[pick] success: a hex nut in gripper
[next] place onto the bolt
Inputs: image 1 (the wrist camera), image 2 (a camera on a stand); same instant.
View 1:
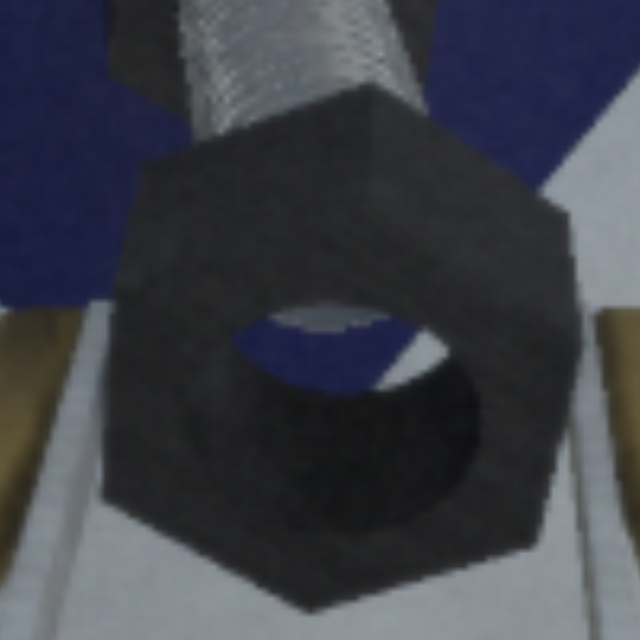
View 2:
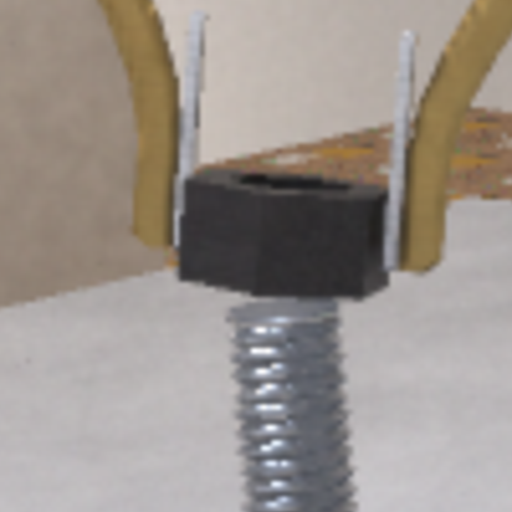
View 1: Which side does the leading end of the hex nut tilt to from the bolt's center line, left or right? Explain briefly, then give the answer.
Leading end at (343, 287)
10 mm back along its center line: (338, 365)
If it were straight, that would be at (360, 356)
The difference has a component of 23.0 px left
At about 13.72 px/mm, that's 23.0 / 13.72 = 1.7 mm
Its tail end leans asin(1.7 / 10) = 10° that way, so its leading end points right
Answer: right
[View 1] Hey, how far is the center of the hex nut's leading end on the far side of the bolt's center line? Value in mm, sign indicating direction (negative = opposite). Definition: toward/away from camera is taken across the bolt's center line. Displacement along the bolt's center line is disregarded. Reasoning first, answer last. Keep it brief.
View 1: leading end at (343, 287), bolt at (335, 228)
View 2: leading end at (282, 284), bolt at (282, 307)
Let g be the gap along the axis, d the offset away from view 1's camera, and s the offset to the right in view 1
s ≈ -0.5 mm
In view 1 it looks 4.6 mm out along the axis: 0.49 g + 0.87 d = 4.6
In view 2 it looks 3.8 mm out along the axis: 0.98 g + 0.18 d - 0.01 s = 3.8
Solving: g = 3.2 mm, d = 3.5 mm
Answer: 3.5
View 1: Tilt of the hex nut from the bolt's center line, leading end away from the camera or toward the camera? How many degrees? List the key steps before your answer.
Leading end at (343, 287)
10 mm back along its center line: (338, 365)
If it were straight, that would be at (360, 356)
The difference has a component of 4.2 px away from the camera
At about 11.45 px/mm, that's 4.2 / 11.45 = 0.4 mm
Its tail end leans asin(0.4 / 10) = 2° that way, so its leading end points toward the camera
Answer: 2° toward
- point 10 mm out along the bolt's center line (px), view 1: (351, 293)
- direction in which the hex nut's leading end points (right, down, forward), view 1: [0.00, -0.58, 0.82]
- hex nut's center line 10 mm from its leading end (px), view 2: (287, 224)
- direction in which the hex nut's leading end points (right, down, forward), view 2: [-0.08, 0.99, 0.09]
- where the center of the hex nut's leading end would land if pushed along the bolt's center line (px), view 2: (284, 303)
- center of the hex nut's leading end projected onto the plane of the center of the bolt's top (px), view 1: (338, 266)
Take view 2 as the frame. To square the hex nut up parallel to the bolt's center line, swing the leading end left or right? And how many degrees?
10° right
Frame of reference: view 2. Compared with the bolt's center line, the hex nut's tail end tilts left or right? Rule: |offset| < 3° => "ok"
right
